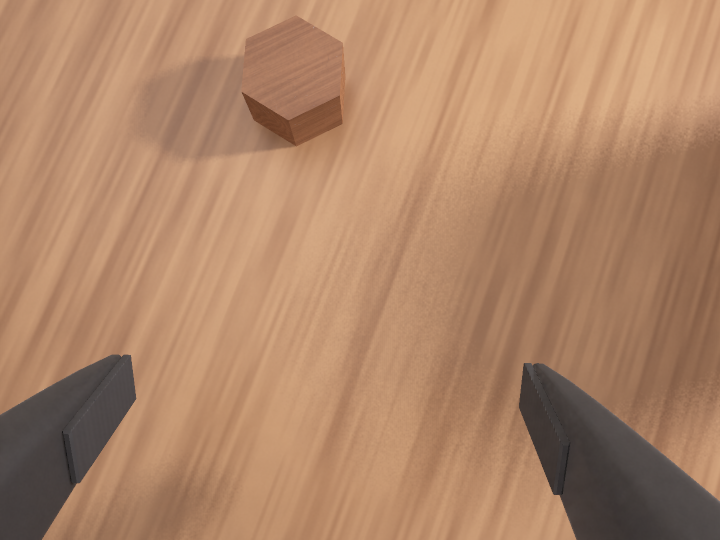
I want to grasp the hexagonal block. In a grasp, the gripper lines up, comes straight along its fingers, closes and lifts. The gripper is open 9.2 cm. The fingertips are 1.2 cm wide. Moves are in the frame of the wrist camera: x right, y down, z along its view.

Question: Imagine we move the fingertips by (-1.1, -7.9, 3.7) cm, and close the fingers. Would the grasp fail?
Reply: Yes
